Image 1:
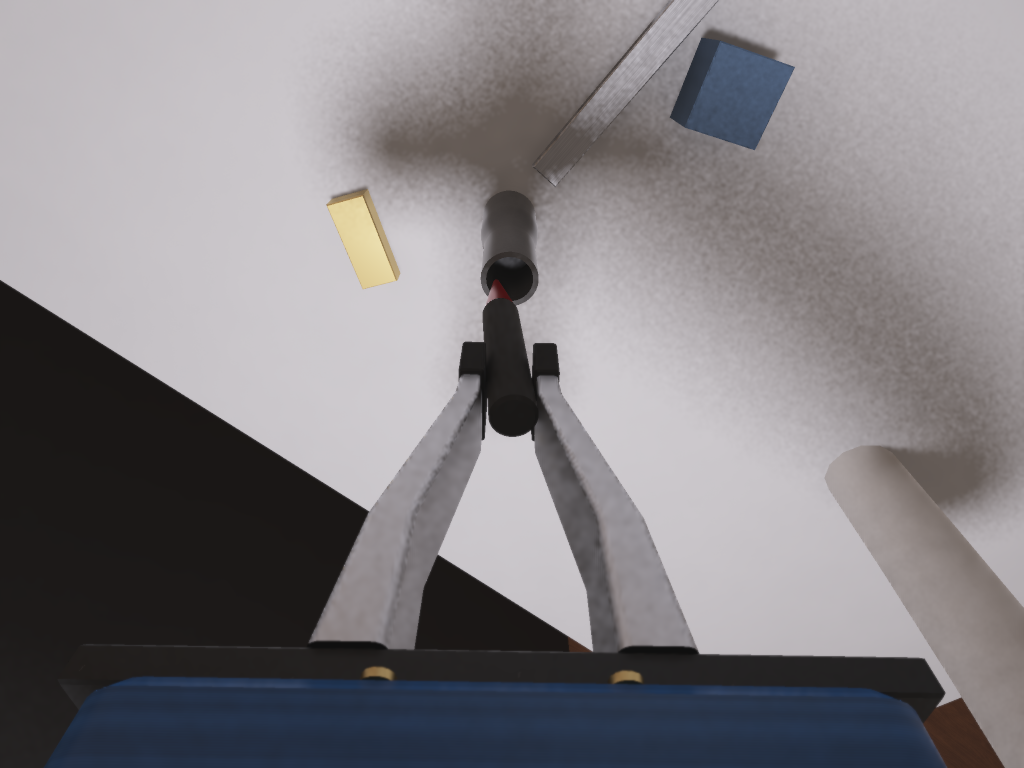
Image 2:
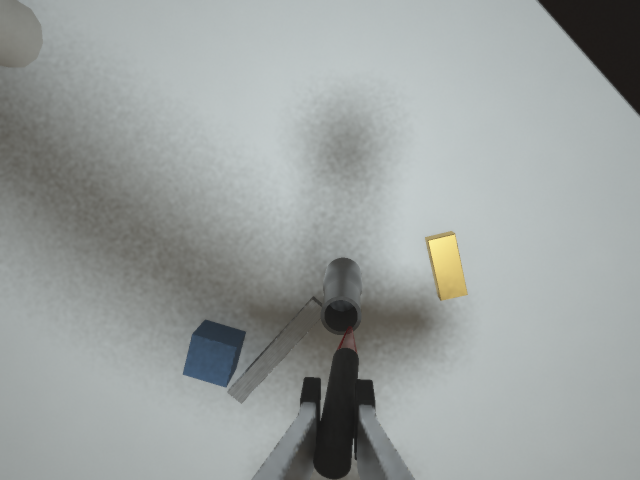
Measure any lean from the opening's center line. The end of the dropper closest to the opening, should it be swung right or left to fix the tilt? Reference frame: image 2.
It should be swung left.
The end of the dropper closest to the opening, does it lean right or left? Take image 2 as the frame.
It leans right.
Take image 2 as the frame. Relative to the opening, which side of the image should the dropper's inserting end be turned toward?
Left
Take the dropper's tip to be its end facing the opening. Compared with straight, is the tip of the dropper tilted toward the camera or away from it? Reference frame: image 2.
The tip is tilted 3° toward the camera.
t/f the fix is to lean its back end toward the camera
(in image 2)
true
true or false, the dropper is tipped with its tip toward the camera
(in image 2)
true
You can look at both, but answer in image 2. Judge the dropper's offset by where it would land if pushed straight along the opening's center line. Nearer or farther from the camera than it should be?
farther
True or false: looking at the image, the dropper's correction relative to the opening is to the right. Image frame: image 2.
False
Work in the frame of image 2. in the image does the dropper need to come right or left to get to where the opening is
left
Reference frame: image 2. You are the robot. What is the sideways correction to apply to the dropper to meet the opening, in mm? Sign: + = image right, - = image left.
-5.3 mm
